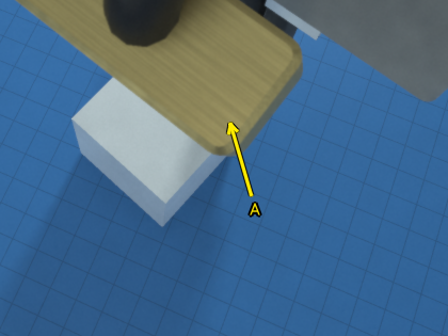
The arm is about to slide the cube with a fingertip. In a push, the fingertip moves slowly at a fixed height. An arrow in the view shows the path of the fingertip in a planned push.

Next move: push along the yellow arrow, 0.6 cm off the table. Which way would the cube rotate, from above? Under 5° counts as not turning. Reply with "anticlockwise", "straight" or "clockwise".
anticlockwise
